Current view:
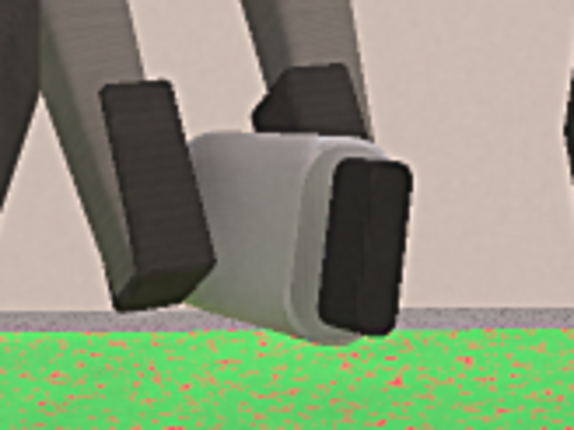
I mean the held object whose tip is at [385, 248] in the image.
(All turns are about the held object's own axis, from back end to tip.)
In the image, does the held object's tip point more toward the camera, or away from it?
Toward

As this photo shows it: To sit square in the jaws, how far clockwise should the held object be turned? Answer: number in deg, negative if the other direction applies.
-13

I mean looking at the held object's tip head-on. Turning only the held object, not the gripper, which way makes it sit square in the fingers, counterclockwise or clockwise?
Counterclockwise
